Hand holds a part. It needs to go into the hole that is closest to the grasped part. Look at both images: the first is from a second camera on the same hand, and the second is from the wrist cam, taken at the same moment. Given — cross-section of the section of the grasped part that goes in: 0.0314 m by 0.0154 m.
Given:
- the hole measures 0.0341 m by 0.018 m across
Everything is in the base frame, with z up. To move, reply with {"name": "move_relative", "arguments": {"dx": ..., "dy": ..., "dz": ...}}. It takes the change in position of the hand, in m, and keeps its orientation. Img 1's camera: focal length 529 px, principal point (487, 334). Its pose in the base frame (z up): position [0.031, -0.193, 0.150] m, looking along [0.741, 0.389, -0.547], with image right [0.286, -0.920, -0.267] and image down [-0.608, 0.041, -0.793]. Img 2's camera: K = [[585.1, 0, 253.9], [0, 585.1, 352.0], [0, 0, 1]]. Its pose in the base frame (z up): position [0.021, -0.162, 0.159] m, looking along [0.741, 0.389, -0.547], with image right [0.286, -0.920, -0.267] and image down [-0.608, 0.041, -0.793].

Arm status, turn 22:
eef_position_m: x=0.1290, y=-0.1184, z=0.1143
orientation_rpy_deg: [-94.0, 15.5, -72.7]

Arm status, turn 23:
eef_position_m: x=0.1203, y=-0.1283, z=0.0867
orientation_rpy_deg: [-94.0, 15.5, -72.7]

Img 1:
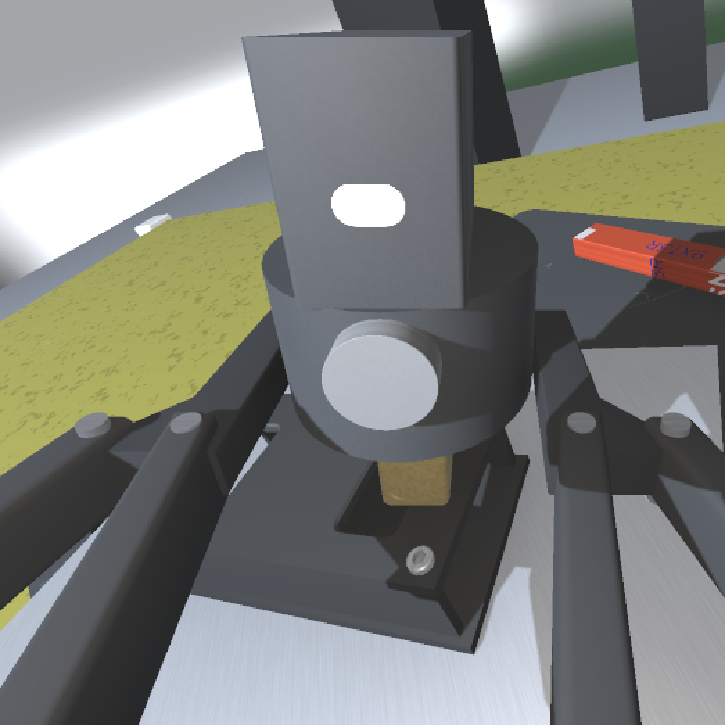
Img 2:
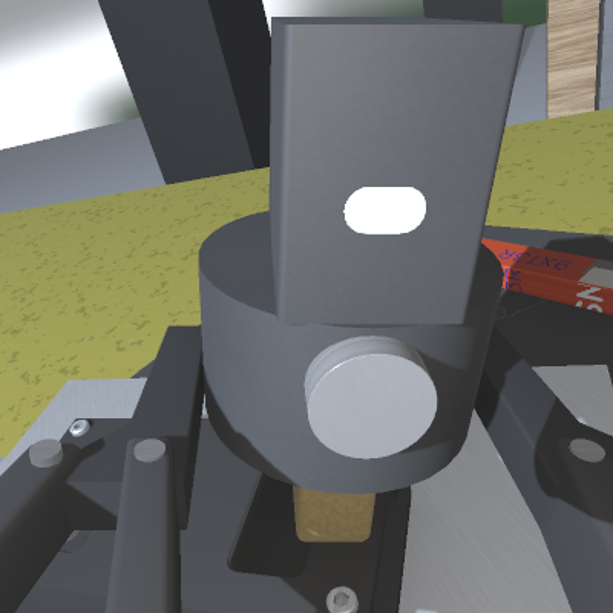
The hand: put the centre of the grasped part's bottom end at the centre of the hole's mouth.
{"name": "move_relative", "arguments": {"dx": -0.0008, "dy": 0.0124, "dz": -0.0072}}
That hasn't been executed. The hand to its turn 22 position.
{"name": "move_relative", "arguments": {"dx": 0.0087, "dy": 0.0099, "dz": 0.0276}}
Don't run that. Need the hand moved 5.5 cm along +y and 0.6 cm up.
{"name": "move_relative", "arguments": {"dx": 0.0000, "dy": 0.0550, "dz": 0.0060}}
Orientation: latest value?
[-94.0, 15.5, -72.7]
